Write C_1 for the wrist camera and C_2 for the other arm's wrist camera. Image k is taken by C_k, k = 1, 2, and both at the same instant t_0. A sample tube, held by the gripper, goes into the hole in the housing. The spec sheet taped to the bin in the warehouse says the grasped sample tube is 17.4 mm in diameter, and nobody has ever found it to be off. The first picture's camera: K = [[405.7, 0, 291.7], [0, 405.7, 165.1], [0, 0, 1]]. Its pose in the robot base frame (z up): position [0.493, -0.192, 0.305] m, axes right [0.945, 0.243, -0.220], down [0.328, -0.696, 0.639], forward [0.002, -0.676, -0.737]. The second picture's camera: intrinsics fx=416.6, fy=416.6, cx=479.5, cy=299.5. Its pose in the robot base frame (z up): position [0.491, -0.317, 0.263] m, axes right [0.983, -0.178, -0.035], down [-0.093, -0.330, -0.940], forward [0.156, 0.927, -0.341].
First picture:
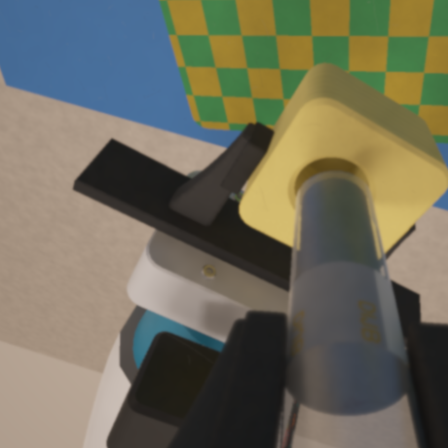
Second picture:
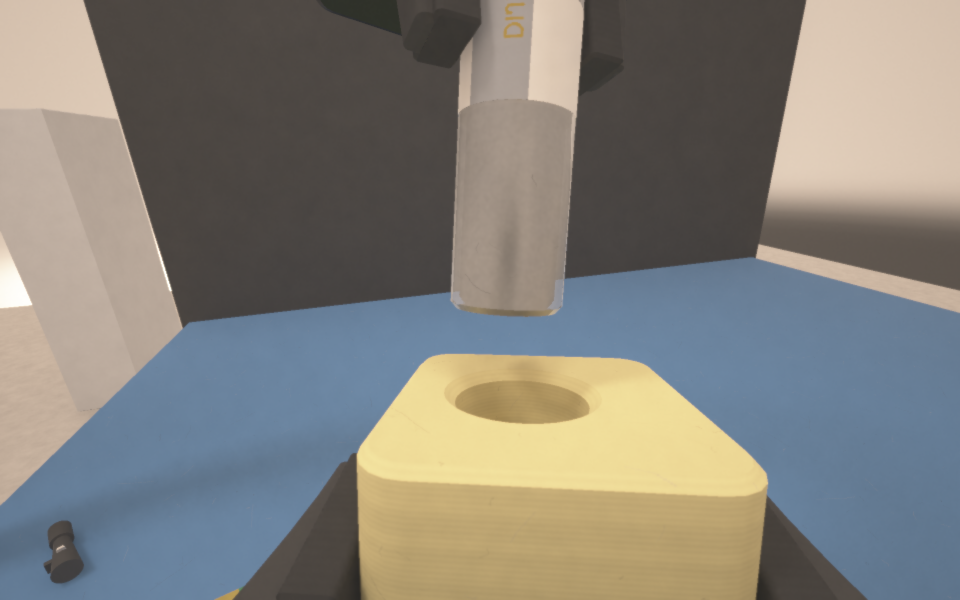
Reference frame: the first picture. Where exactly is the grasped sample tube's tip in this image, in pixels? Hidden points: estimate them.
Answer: (333, 200)
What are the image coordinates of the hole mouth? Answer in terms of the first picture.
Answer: (331, 193)
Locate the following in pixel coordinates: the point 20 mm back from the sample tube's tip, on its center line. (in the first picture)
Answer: (338, 263)
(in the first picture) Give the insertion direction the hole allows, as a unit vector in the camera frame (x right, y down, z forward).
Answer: [0.09, -0.51, 0.86]
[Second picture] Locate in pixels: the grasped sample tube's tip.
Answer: (505, 308)
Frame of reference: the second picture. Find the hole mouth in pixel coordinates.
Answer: (521, 391)
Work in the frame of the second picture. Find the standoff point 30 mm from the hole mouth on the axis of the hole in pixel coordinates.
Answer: (526, 183)
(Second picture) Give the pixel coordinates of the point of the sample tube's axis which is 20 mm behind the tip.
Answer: (512, 178)
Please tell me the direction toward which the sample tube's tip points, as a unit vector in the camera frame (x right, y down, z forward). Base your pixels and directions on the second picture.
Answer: [-0.05, 0.99, 0.11]
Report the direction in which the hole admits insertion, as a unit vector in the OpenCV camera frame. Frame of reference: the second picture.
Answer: [-0.01, 0.99, 0.13]
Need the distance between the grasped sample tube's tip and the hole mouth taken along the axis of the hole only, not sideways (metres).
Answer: 0.0115
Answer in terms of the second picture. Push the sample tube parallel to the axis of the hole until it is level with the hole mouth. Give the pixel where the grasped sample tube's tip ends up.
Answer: (504, 379)
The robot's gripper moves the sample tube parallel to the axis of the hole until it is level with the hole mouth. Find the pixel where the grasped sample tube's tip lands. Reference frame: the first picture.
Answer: (333, 174)
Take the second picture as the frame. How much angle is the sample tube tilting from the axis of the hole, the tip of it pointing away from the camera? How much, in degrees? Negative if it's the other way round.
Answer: -1
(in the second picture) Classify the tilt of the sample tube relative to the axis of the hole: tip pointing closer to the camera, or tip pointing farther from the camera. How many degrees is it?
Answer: 1° closer
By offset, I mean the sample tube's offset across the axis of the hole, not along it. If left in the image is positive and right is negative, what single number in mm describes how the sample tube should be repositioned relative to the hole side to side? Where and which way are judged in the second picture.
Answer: -2.7 mm
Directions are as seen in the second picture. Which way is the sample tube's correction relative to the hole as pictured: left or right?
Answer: Right
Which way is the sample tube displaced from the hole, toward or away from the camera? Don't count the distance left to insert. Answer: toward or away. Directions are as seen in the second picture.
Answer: away
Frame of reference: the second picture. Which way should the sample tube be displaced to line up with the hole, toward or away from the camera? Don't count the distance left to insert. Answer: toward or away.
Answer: toward
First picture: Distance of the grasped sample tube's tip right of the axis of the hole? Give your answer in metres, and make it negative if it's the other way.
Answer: 0.0006
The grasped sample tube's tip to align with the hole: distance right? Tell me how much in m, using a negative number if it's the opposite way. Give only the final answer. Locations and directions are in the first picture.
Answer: -0.0006
